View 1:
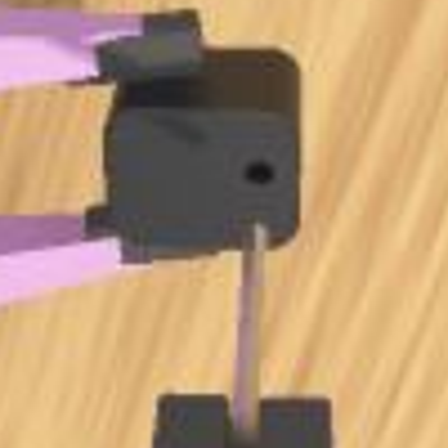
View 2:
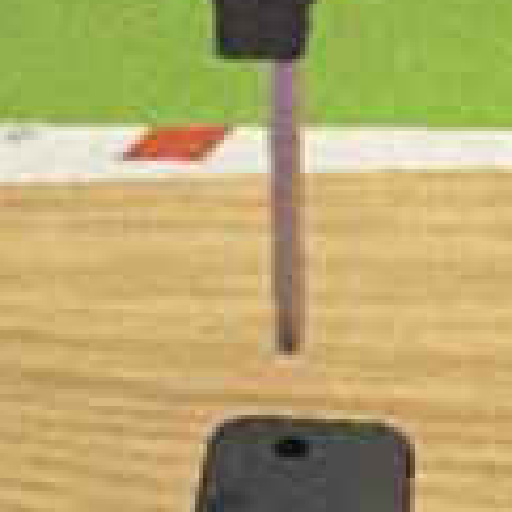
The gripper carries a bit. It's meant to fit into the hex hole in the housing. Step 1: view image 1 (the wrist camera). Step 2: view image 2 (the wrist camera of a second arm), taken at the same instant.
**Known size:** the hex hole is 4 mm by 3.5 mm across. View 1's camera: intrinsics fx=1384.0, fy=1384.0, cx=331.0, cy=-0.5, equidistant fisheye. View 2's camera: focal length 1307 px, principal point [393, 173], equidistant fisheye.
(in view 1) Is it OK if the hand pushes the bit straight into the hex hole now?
Yes. It's lined up and straight, so guide it straight in.
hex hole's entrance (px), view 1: [259, 174]
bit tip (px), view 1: [255, 232]
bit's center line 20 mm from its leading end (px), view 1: [250, 328]
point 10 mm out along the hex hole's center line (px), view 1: [257, 214]
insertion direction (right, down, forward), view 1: [-0.01, -0.41, 0.91]
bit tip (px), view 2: [289, 347]
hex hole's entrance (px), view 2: [291, 447]
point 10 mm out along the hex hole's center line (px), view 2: [289, 377]
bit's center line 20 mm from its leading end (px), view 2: [285, 180]
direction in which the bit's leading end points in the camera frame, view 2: [-0.03, 0.84, 0.53]
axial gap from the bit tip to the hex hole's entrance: 14.2 mm
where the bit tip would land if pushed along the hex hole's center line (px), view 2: [291, 447]
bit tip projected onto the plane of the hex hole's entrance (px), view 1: [259, 174]
